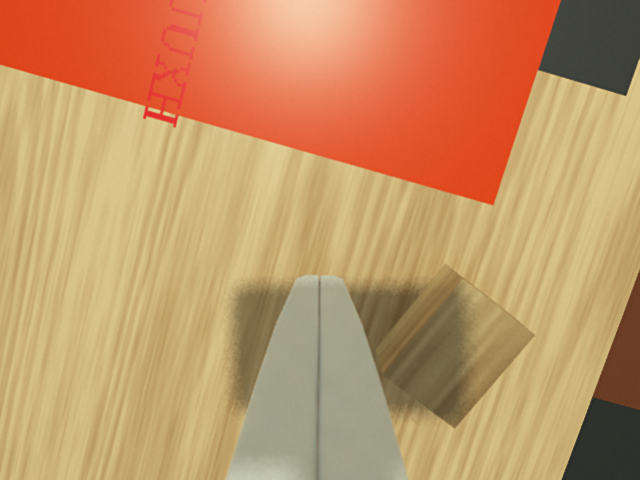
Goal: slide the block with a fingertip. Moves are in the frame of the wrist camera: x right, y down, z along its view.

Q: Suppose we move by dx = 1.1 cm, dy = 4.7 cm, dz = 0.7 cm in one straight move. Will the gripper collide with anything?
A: No

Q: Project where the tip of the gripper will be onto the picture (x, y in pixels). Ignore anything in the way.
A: (364, 469)

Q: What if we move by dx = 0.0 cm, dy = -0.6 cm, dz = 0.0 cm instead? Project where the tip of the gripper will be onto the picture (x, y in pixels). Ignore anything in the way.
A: (319, 253)
